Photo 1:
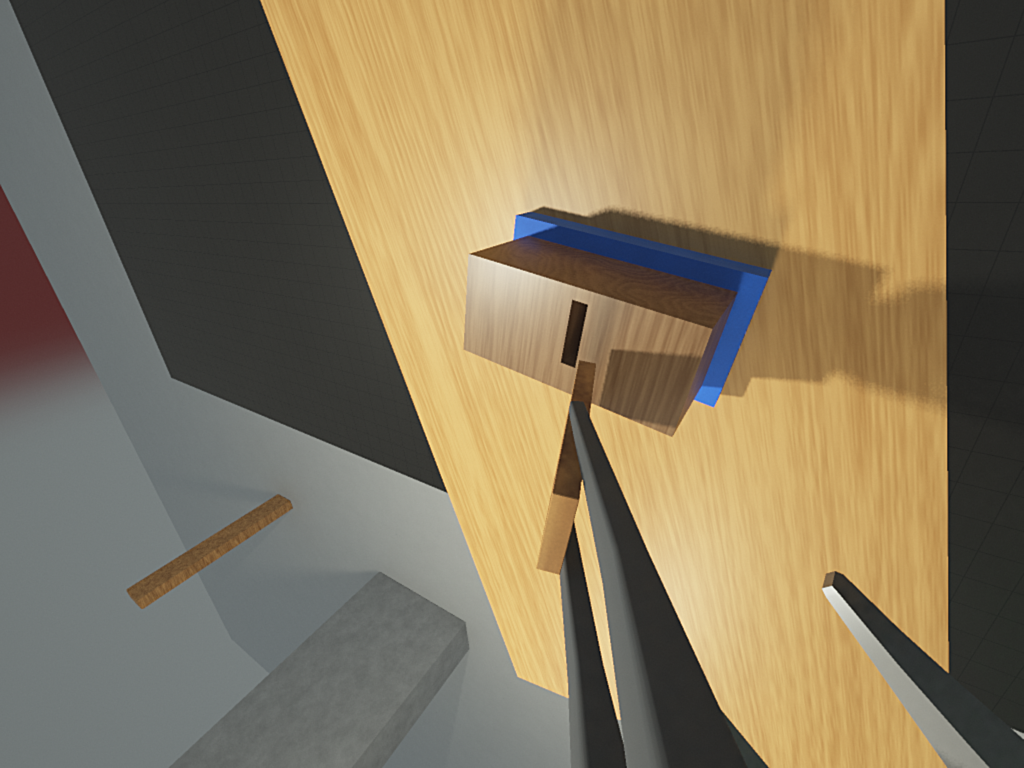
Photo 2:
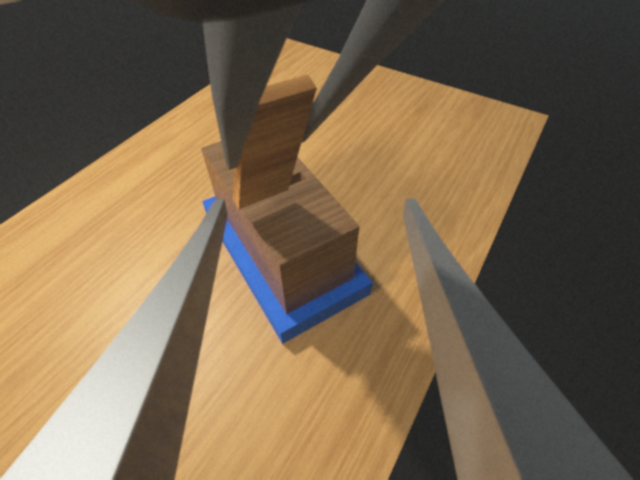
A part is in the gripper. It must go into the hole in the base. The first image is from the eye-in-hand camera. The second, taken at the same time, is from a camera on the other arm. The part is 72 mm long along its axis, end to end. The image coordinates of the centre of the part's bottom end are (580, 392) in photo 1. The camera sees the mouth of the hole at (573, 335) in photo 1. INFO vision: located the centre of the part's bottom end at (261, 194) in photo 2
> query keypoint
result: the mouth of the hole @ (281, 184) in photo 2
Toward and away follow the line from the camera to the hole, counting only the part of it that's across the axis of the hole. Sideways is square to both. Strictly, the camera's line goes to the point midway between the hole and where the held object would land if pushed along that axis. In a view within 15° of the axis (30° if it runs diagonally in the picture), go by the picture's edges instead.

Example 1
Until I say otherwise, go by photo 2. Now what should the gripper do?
Swing the part's rear end 9° left and 18° to the far side, pivoting on its tip. Shift the part 11.3 mm right and 16.8 mm to the far side. Then slide it straight in.
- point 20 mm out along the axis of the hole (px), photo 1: (548, 352)
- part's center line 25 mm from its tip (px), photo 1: (574, 429)
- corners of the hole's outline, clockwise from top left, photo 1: (572, 299), (588, 304), (575, 368), (560, 362)
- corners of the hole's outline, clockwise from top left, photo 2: (256, 189), (300, 171), (306, 178), (261, 197)
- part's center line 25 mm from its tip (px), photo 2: (265, 167)
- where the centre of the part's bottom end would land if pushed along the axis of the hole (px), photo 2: (263, 209)
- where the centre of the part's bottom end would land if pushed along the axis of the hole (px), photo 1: (591, 381)
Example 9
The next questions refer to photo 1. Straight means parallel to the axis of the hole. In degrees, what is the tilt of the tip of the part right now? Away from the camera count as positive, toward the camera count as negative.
+13°
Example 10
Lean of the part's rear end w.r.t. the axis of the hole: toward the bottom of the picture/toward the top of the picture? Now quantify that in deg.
16° down
